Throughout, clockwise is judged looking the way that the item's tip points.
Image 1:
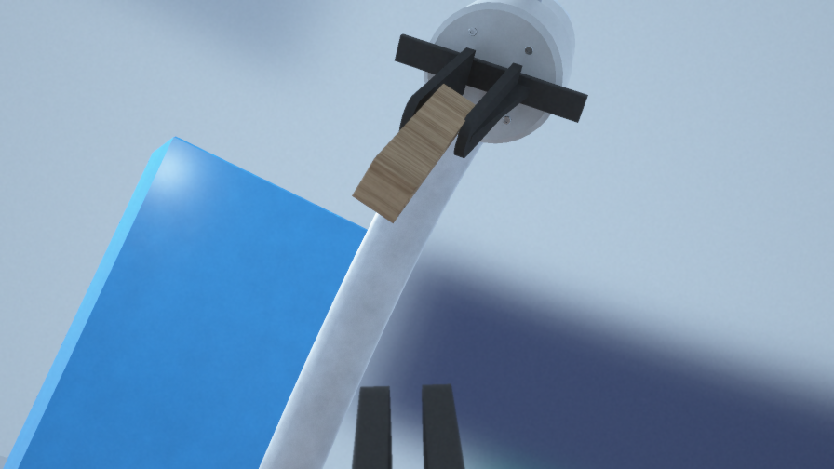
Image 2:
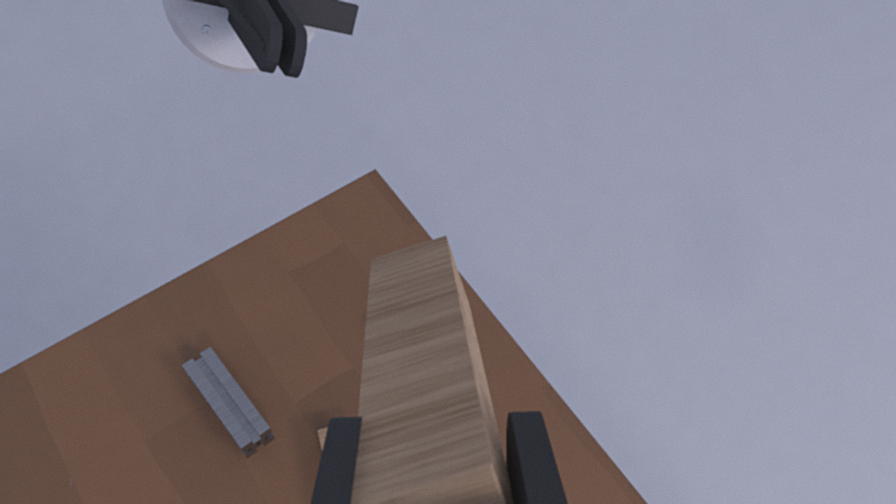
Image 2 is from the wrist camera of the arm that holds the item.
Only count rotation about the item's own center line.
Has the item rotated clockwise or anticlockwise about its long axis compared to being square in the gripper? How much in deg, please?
Anticlockwise, 16 degrees
